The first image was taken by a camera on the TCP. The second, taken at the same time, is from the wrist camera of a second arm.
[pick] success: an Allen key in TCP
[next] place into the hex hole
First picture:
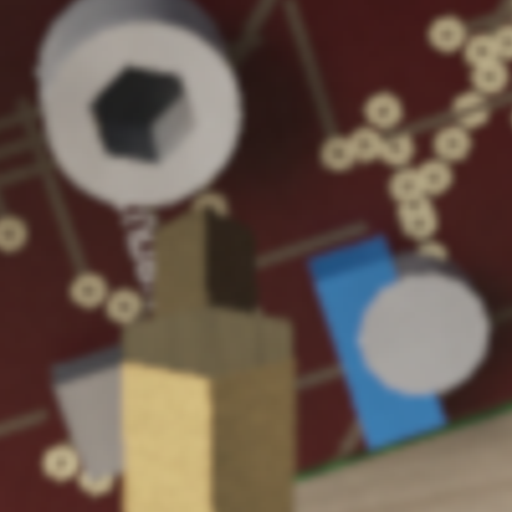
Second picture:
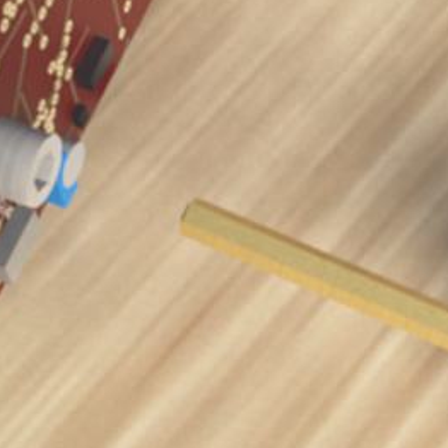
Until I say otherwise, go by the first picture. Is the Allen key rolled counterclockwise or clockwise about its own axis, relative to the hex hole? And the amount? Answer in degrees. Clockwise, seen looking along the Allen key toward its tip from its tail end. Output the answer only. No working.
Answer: 16° clockwise
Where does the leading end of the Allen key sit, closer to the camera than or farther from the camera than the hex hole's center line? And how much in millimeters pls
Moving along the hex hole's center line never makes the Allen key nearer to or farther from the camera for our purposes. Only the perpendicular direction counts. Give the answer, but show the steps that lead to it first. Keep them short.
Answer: The first picture: tip at (205, 254), hex hole at (143, 115)
The second picture: tip at (187, 215), hex hole at (44, 171)
Let g be the gap along the axis, d the offset away from the first picture's camera, and s the offset to the right in the first picture
s ≈ 1.4 mm
In the first picture it looks 7.4 mm out along the axis: 0.32 g + 0.95 d - 0.01 s = 7.4
In the second picture it looks 19.7 mm out along the axis: 0.94 g + 0.31 d + 0.16 s = 19.7
Solving: g = 20.4 mm, d = 0.9 mm
Final answer: 0.9 mm farther
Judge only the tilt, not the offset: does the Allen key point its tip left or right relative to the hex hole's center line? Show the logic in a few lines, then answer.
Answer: Tip at (205, 254)
30 mm back along its center line: (211, 508)
If it were straight, that would be at (265, 496)
The difference has a component of 55.9 px left
At about 23.71 px/mm, that's 55.9 / 23.71 = 2.4 mm
Its tail end leans asin(2.4 / 30) = 5° that way, so its tip points right
Final answer: right
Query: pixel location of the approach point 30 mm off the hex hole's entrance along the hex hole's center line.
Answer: (188, 312)
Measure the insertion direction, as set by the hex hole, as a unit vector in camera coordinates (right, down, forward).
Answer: [-0.18, -0.31, 0.93]
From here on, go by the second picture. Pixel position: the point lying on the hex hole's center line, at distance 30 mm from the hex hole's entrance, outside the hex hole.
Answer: (248, 242)
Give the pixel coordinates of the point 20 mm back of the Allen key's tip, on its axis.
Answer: (320, 272)
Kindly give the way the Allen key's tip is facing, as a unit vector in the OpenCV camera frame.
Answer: [-0.91, -0.39, 0.13]
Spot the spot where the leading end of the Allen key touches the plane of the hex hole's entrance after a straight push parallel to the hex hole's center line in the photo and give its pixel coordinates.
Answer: (49, 167)
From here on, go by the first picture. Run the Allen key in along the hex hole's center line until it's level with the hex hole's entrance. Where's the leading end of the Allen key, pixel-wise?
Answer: (172, 125)
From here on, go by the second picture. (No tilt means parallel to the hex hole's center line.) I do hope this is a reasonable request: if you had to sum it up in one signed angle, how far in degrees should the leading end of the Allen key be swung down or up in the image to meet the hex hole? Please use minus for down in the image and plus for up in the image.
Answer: -4°
